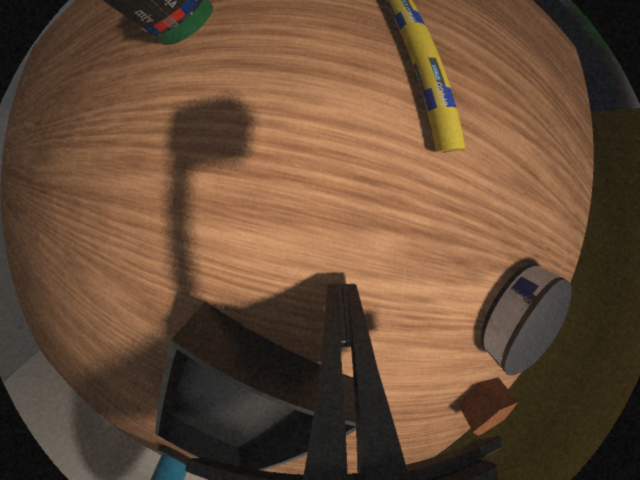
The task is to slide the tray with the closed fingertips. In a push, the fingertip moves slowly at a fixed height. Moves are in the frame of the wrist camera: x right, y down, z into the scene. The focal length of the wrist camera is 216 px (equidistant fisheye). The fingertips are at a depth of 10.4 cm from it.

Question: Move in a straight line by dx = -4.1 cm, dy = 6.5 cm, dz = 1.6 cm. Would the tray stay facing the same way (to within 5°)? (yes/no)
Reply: yes
